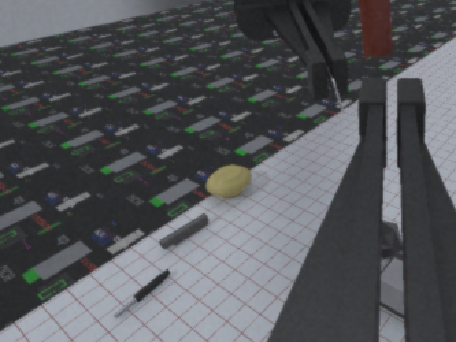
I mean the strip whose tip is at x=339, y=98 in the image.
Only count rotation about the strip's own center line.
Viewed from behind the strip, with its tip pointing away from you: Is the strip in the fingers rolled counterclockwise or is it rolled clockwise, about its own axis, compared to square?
clockwise
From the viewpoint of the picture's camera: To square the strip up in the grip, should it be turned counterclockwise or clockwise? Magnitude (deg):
clockwise, 12°
